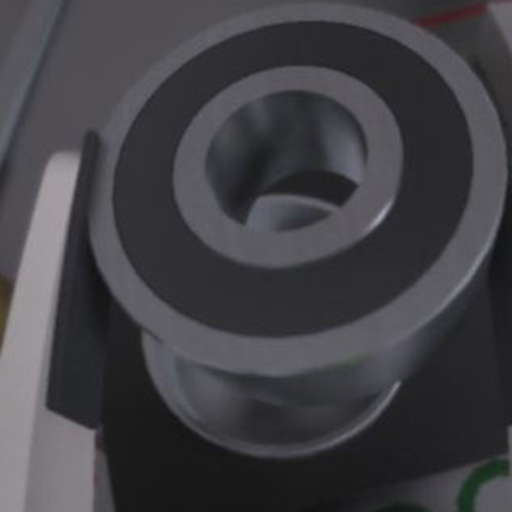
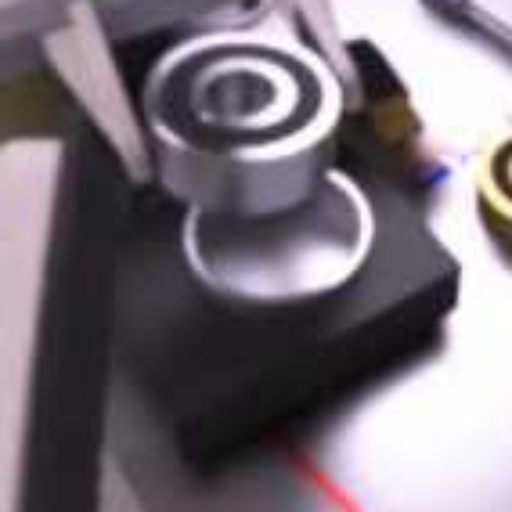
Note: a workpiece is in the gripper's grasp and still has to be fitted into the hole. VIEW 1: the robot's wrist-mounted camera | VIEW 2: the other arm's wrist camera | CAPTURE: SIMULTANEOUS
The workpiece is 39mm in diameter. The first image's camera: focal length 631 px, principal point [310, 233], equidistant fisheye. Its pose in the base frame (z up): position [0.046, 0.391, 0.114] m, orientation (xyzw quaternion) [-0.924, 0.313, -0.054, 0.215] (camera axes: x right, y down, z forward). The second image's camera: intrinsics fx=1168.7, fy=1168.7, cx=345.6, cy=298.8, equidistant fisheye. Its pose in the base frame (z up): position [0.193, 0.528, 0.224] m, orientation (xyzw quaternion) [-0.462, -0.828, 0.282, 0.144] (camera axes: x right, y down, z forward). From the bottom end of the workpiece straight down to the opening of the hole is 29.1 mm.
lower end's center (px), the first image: [310, 228]
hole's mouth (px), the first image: [276, 316]
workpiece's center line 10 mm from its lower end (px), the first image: [294, 183]
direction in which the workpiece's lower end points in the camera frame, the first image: [0.16, 0.42, 0.89]
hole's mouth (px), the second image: [277, 227]
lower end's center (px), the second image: [240, 146]
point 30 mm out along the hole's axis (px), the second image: [268, 133]
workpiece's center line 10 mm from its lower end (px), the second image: [242, 110]
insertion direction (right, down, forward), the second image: [0.02, 0.60, 0.80]
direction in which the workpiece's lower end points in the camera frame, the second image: [-0.09, 0.64, 0.77]
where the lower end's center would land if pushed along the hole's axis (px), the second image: [252, 236]
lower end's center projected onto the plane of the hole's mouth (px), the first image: [317, 312]

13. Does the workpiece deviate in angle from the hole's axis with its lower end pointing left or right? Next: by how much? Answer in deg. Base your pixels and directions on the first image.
right, 7 degrees

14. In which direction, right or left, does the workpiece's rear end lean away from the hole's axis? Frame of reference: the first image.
left

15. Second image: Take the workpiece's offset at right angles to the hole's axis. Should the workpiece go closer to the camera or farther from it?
Farther

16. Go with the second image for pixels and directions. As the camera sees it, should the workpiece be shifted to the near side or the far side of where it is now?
the far side

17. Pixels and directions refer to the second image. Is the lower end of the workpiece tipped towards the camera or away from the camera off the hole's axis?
towards
